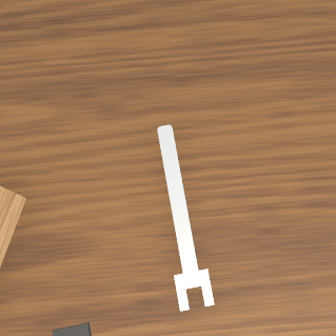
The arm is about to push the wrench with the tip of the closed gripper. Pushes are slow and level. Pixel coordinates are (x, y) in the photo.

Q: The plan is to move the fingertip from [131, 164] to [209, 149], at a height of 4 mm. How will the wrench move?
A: It slides, and turns clockwise by about 25° (seen from above).
